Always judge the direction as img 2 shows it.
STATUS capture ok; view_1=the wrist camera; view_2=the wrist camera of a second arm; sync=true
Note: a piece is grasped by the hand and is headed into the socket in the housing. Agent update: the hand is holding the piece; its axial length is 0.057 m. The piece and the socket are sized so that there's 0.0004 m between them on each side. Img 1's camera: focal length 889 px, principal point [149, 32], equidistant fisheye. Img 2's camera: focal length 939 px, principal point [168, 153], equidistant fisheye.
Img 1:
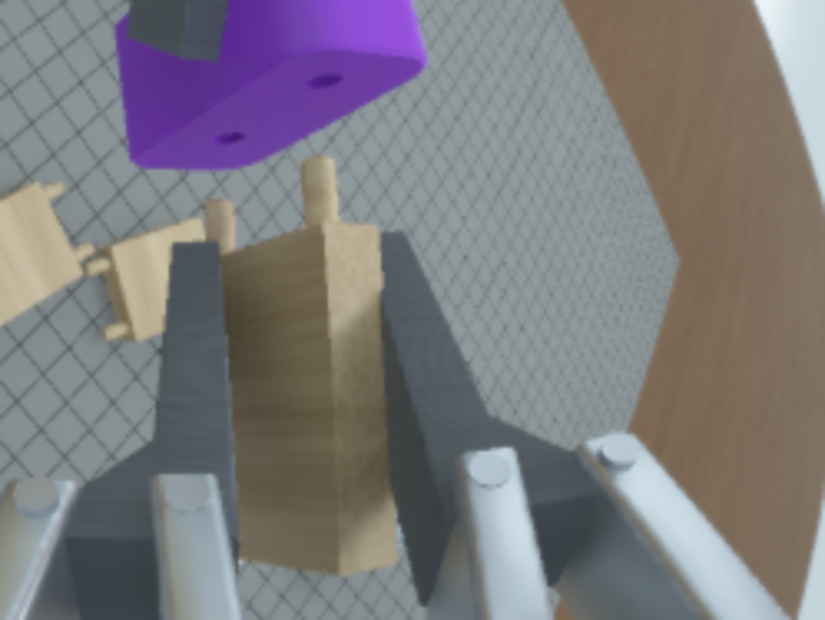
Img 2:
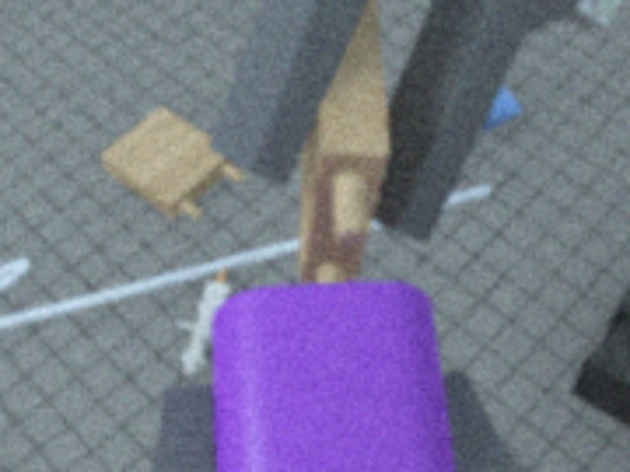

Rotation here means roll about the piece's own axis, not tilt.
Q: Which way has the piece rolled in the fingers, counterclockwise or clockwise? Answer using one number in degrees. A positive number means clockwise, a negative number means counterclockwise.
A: -31
